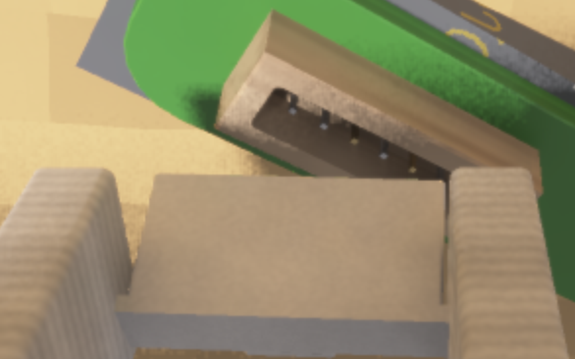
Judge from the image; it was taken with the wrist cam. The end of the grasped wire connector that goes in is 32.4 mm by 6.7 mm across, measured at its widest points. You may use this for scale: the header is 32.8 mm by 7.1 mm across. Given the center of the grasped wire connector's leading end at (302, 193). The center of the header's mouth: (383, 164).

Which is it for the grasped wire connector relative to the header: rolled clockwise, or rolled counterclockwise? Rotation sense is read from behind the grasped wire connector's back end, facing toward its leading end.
Counterclockwise

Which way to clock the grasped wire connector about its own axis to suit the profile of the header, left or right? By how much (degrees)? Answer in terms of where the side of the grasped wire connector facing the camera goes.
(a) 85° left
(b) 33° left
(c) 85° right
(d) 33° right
d

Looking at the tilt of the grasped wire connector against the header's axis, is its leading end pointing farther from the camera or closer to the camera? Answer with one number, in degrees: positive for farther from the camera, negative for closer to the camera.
-7

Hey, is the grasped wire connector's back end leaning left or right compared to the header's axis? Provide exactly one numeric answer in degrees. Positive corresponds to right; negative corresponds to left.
-1

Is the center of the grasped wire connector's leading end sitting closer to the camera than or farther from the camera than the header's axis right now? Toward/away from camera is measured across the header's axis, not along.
Closer

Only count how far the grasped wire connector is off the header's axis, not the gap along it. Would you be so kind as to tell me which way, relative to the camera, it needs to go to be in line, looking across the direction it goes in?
Away from the camera

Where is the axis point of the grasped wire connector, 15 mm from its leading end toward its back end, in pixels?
(288, 305)

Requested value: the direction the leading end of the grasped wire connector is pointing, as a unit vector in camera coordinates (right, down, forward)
[0.04, -0.84, 0.54]

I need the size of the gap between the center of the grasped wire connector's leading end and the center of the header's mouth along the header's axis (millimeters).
8.7 mm

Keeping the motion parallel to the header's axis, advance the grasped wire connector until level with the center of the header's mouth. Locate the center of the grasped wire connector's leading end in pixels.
(308, 142)

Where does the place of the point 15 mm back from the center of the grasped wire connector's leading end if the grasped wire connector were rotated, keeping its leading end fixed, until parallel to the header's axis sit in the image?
(289, 295)
